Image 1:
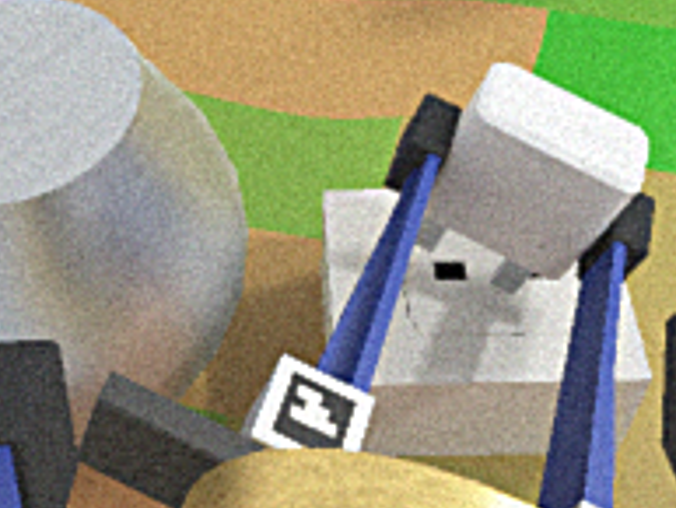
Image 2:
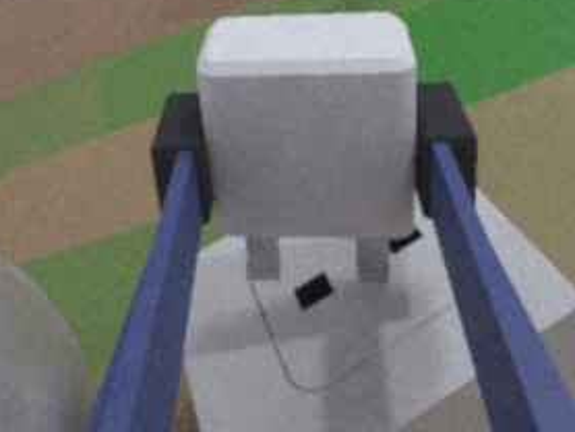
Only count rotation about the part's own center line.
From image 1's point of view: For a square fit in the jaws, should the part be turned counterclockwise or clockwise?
Counterclockwise
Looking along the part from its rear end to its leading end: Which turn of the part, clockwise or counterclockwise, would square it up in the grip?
Counterclockwise
